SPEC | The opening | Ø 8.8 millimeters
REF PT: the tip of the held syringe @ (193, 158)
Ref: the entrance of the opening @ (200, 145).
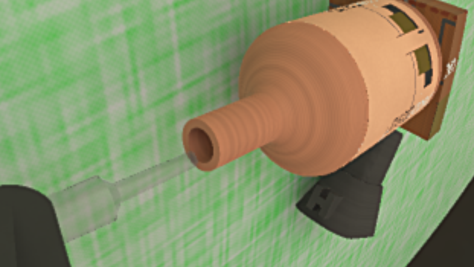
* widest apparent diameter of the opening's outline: 37 px
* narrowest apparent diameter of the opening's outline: 23 px
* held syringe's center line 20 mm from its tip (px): (122, 190)
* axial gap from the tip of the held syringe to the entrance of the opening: 0.4 mm
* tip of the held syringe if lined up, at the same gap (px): (199, 146)
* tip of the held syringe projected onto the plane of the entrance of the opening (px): (194, 157)
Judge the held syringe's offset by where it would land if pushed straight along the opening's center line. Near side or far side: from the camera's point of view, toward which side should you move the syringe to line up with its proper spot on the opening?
Near side
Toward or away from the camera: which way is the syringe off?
Away from the camera
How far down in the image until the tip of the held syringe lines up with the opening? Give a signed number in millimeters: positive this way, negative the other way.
-2.1
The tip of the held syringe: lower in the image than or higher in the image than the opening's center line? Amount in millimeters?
2.1 mm lower
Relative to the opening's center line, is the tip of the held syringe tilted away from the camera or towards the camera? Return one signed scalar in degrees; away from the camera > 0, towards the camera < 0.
-8.3
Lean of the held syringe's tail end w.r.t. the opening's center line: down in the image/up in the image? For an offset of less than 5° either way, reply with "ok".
ok
